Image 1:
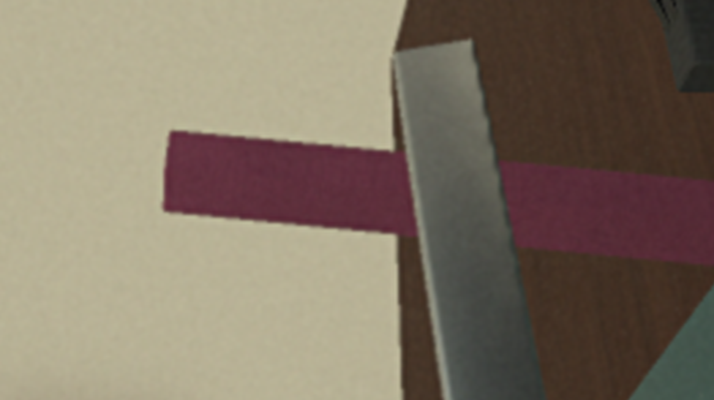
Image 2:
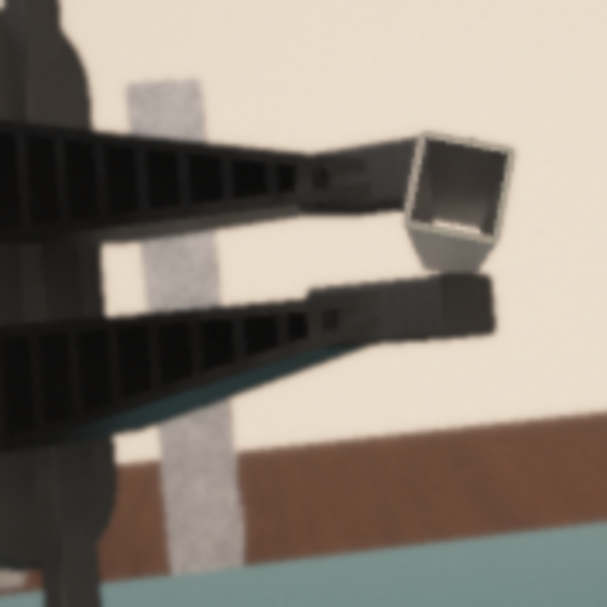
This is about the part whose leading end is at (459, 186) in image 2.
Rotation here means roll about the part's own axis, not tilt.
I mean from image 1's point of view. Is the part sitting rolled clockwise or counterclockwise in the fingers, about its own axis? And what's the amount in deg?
Counterclockwise, 15.2°
